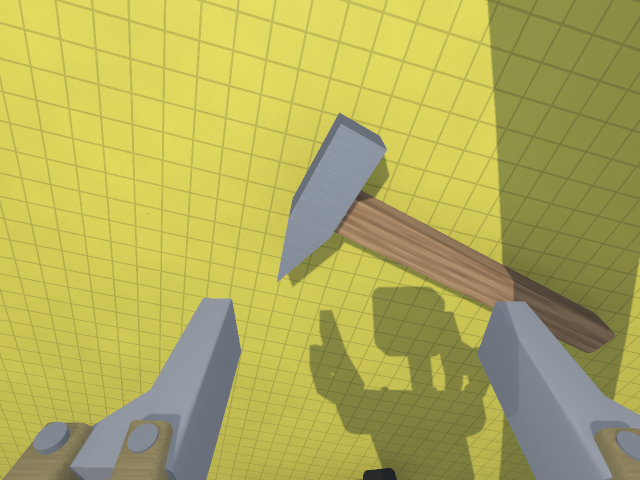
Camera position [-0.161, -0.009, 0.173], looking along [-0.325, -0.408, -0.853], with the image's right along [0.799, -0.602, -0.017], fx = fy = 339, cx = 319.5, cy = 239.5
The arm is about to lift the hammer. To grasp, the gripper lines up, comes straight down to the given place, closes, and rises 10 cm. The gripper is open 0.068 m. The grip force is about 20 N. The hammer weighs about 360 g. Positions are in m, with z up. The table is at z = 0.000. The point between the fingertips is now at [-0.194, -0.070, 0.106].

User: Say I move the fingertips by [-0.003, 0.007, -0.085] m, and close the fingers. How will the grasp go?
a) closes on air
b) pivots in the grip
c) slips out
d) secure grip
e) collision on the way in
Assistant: d
